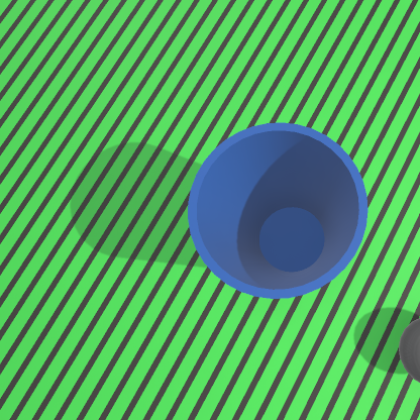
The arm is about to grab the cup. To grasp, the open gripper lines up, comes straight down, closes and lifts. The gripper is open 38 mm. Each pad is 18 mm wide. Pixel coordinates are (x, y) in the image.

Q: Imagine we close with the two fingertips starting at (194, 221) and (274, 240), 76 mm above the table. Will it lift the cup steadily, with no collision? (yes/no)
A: yes
